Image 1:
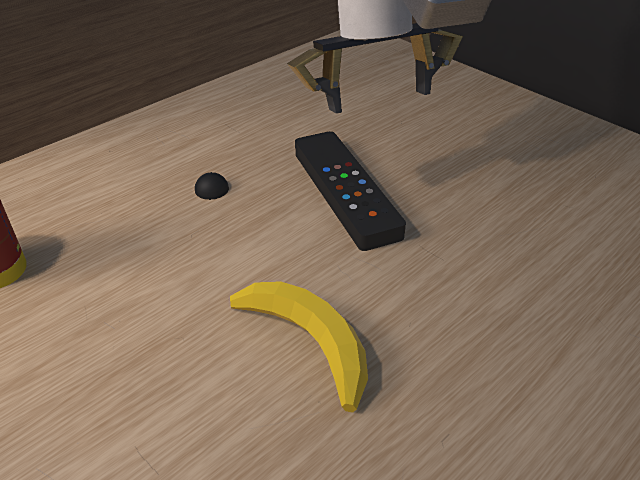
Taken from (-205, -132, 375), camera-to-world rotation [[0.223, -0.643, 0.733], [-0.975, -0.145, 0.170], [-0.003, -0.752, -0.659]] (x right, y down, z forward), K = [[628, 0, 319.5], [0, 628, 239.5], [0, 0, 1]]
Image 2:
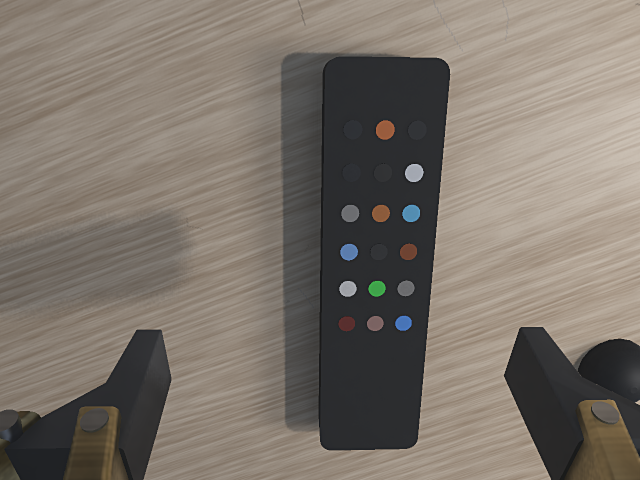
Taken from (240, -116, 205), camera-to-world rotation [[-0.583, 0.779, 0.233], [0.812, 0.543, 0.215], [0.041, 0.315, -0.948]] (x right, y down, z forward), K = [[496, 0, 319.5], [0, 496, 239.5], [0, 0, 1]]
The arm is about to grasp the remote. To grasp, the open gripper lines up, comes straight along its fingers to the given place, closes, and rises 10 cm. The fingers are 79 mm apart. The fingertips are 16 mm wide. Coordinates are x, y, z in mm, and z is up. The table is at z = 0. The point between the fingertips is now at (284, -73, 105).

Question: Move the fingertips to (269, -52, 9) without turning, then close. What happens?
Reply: It's held firmly, and lifts cleanly.
